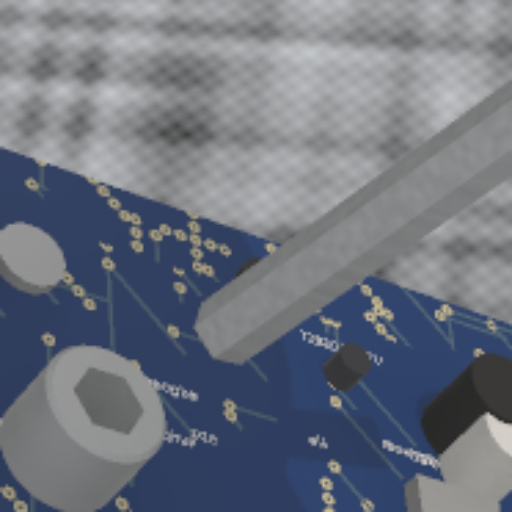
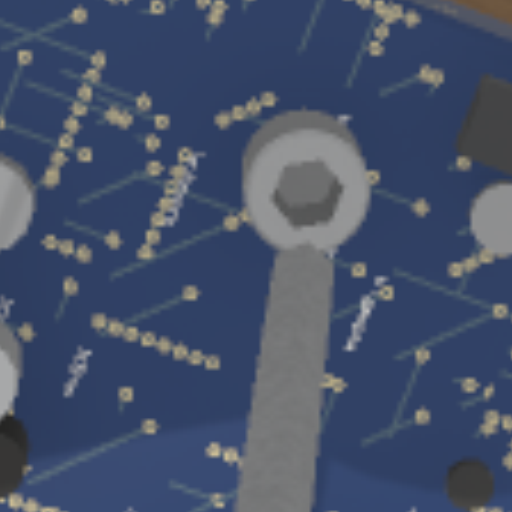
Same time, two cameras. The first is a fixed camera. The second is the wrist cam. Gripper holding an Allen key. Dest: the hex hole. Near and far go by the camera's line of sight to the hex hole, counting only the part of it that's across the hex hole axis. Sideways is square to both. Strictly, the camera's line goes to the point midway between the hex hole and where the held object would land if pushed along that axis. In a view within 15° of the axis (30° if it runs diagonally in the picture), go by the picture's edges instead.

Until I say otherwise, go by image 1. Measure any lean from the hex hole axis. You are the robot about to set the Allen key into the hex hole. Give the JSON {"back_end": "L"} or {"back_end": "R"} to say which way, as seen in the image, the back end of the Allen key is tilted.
{"back_end": "R"}
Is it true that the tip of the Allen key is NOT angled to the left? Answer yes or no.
no
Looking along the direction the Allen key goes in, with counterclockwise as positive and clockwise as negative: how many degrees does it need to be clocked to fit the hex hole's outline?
-12°
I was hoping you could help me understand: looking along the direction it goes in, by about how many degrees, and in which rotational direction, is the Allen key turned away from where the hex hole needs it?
12° counterclockwise
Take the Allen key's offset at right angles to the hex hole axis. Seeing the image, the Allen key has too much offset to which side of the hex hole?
The right
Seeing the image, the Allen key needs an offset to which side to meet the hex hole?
The left
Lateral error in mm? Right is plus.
3 mm
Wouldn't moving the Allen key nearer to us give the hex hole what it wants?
Yes
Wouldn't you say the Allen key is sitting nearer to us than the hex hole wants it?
No
